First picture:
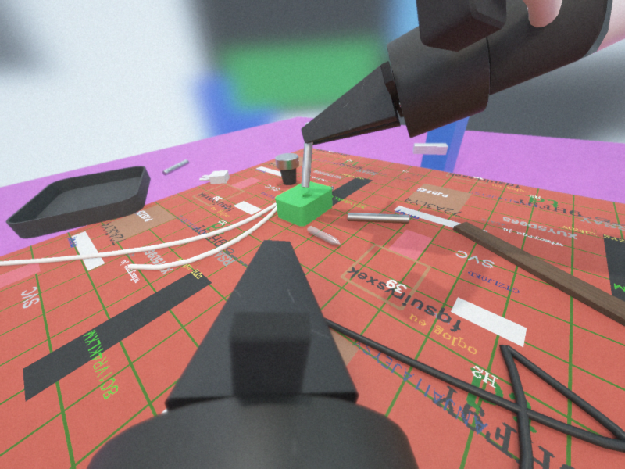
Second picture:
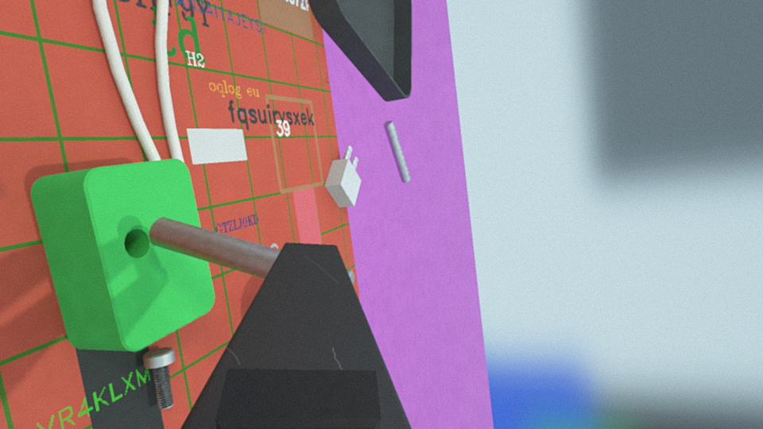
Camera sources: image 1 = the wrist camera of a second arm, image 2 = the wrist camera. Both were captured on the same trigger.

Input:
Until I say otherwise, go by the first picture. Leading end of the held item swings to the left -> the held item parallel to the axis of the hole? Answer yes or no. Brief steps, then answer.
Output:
Leading end at (305, 187)
30 mm back along its center line: (307, 159)
If it were straight, that would be at (303, 161)
The difference has a component of 4.3 px to the right
At about 0.92 px/mm, that's 4.3 / 0.92 = 4.7 mm
Its back end leans asin(4.7 / 30) = 9° that way, so its leading end points to the left
=> no
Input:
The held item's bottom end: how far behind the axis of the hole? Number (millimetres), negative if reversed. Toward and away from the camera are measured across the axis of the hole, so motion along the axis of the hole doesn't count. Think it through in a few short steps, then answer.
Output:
The first picture: leading end at (305, 187), hole at (306, 194)
The second picture: leading end at (158, 230), hole at (139, 243)
Let g be the gap along the axis, d the offset away from the first picture's camera, and s the offset to the right in the first picture
s ≈ -1.3 mm
In the first picture it looks 8.7 mm out along the axis: 0.91 g + 0.43 d = 8.7
In the second picture it looks -3.6 mm across the axis (down is positive): 0.6 d + 0.8 s = -3.6
Solving: g = 11.6 mm, d = -4.3 mm
=> -4.3
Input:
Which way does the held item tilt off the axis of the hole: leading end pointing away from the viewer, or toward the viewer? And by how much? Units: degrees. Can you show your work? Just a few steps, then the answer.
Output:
If it were straight, the held item would be seen about 67° from end-on
It's seen about 86° from end-on
Its back end leans 86 - 67 = 19° away from the viewer, so its leading end points toward the viewer
=> toward, 19°
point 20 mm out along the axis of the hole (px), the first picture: (305, 178)
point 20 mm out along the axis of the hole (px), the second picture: (184, 240)
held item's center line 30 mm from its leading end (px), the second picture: (238, 254)
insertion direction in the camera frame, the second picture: [-0.92, 0.08, 0.38]
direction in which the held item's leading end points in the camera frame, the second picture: [-0.95, -0.24, 0.21]
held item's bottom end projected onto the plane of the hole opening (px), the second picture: (132, 233)
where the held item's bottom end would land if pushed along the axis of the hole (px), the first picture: (306, 196)
